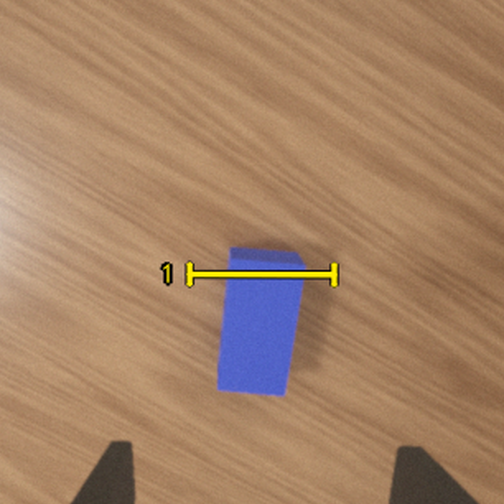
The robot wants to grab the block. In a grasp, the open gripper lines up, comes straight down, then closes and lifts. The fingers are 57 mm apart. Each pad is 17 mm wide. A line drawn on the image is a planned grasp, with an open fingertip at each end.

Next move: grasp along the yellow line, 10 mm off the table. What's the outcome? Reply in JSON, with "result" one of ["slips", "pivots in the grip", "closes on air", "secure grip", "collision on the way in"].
{"result": "secure grip"}
